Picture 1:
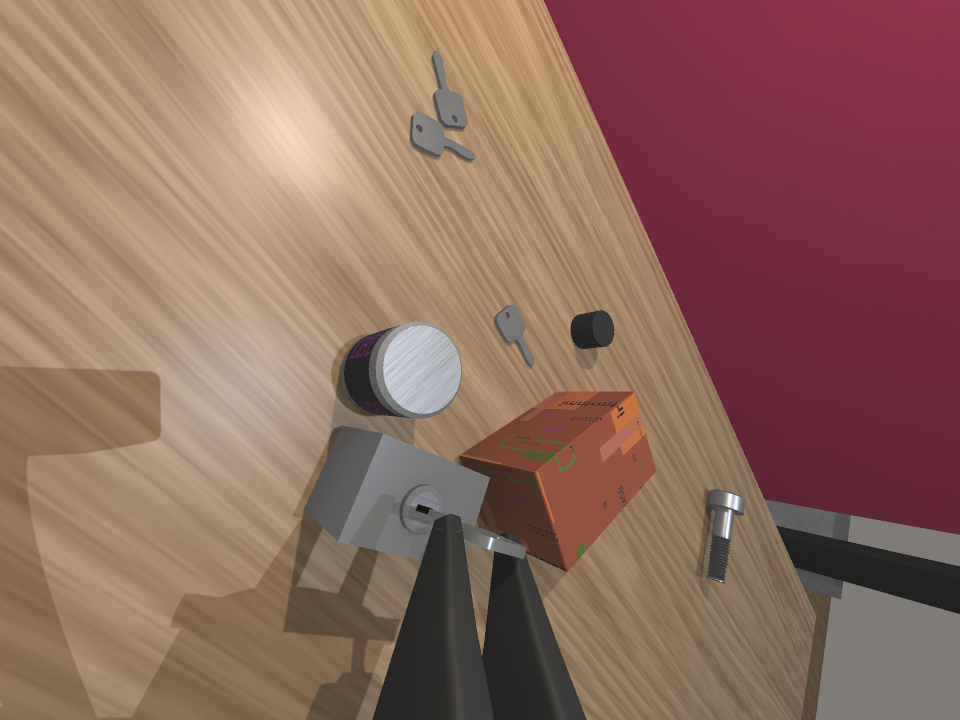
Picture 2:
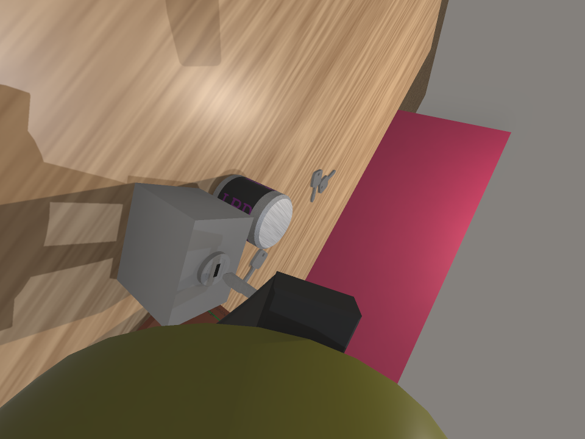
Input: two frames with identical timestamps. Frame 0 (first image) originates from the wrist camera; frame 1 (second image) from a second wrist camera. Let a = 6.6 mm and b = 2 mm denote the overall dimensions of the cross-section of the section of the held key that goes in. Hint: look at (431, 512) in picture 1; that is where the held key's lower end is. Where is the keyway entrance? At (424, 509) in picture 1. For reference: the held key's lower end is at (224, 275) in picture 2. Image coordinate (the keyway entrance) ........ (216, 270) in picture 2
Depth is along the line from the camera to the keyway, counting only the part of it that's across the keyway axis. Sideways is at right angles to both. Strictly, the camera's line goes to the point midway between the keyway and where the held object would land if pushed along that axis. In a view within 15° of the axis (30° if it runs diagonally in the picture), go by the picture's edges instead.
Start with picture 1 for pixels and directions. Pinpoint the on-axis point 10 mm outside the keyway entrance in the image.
(438, 516)
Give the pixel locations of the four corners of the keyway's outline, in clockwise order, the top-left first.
(417, 503), (433, 508), (431, 515), (415, 510)
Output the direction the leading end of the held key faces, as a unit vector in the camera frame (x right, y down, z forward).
[-0.61, 0.07, 0.79]
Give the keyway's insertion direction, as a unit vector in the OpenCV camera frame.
[-0.61, 0.07, 0.79]
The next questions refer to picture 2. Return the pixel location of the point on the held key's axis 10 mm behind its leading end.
(239, 286)
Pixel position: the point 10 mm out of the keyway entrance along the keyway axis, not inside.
(231, 281)
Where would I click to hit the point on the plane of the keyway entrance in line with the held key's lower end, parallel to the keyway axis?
(217, 270)
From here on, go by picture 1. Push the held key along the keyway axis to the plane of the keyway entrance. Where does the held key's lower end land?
(424, 509)
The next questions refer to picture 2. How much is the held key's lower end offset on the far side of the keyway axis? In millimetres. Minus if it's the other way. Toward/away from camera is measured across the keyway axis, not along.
0
